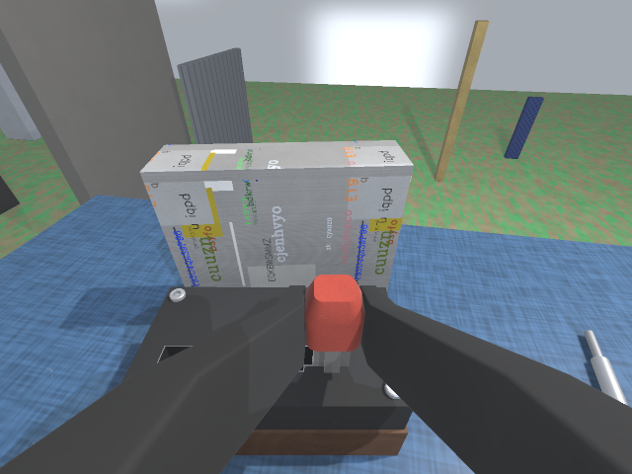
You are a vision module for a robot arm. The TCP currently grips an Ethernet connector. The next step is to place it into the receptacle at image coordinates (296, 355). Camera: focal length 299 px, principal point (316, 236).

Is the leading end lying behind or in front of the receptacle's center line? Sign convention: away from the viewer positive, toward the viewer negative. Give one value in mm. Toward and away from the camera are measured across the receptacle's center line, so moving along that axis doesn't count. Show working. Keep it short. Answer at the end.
Leading end at (331, 357), receptacle at (296, 355)
Gap along the axis ≈ 7.4 mm
Pushed straight in, it lands at (330, 368)
Its miss has a component of 13.9 px toward the viewer
Scale that way ≈ 2.59 px/mm
Offset = 13.9 / 2.59 = 5.4 mm
Final answer: -5.4
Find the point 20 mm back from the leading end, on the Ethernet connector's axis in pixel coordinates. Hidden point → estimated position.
(333, 321)
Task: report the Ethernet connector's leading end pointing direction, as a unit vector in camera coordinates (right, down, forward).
[0.00, 0.79, 0.61]
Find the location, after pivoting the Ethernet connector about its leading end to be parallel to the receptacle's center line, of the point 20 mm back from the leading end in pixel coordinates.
(333, 321)
